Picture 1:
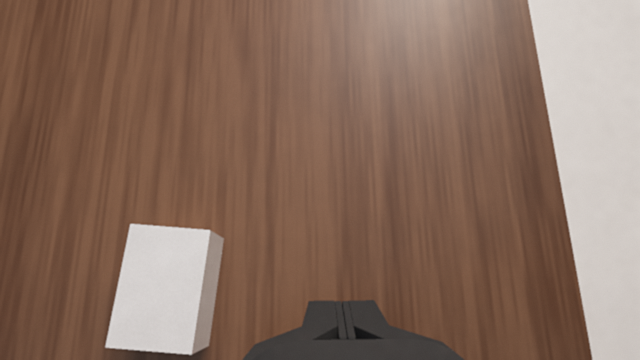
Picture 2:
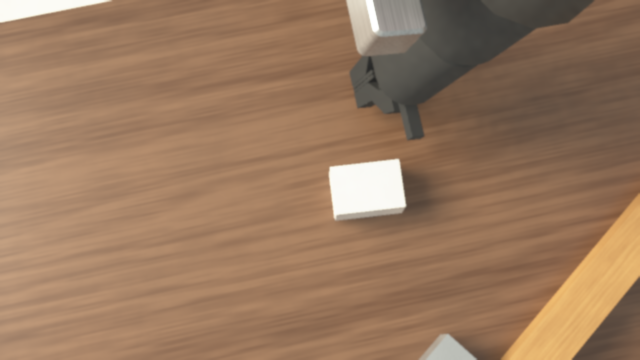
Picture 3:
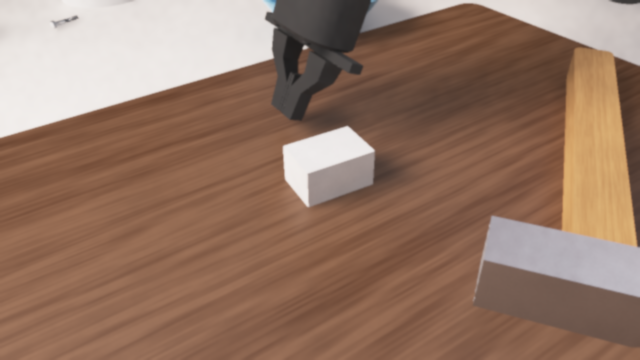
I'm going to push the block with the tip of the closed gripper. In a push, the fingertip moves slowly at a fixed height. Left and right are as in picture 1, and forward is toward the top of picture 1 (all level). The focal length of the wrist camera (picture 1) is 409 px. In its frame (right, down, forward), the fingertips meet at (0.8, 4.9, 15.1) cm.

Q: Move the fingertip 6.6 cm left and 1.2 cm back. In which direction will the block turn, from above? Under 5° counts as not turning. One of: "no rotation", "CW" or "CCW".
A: CW

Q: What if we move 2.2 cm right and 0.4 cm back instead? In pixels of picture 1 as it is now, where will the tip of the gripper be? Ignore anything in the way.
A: (401, 324)

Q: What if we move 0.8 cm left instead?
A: (319, 312)
